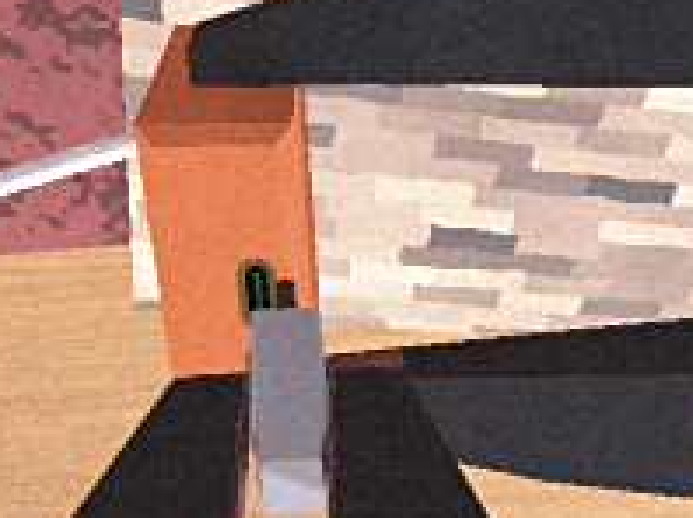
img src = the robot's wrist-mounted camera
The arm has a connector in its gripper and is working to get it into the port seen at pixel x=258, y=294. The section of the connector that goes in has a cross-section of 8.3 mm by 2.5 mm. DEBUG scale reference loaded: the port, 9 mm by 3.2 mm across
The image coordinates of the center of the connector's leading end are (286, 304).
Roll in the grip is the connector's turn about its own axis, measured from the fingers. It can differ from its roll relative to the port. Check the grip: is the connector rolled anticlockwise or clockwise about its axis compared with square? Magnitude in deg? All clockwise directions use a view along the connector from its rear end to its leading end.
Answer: 2° clockwise
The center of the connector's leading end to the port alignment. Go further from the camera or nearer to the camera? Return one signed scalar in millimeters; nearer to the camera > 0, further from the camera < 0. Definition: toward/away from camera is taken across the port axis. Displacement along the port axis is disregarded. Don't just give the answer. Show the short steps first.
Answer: Leading end at (286, 304), port at (258, 294)
Gap along the axis ≈ 21.5 mm
Pushed straight in, it lands at (290, 233)
Its miss has a component of 65.0 px nearer to the camera
Scale that way ≈ 6.53 px/mm
Offset = 65.0 / 6.53 = 10.0 mm
Answer: -10.0
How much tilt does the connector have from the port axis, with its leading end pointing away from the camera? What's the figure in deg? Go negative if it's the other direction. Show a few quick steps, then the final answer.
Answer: Leading end at (286, 304)
30 mm back along its center line: (292, 483)
If it were straight, that would be at (277, 441)
The difference has a component of 44.8 px further from the camera
At about 8.1 px/mm, that's 44.8 / 8.1 = 5.5 mm
Its rear end leans asin(5.5 / 30) = 11° that way, so its leading end points nearer to the camera
Answer: -11
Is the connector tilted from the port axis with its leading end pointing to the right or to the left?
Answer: Left
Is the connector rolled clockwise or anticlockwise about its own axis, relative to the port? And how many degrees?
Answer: 2° clockwise
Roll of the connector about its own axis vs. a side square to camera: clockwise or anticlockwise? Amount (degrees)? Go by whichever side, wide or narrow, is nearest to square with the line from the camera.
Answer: 1° anticlockwise
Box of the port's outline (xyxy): [244, 265, 271, 323]
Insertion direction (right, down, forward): [-0.15, -0.52, 0.84]
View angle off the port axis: 27°
